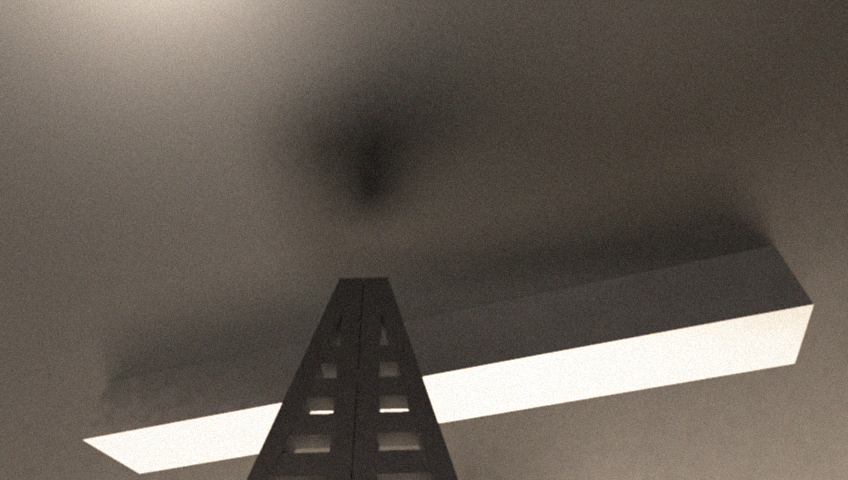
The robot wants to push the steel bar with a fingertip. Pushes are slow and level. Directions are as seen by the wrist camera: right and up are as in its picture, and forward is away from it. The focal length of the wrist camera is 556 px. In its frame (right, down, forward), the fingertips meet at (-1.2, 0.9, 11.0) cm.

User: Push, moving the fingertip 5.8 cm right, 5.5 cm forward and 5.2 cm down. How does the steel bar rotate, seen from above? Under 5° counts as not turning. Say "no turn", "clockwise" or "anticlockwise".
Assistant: clockwise
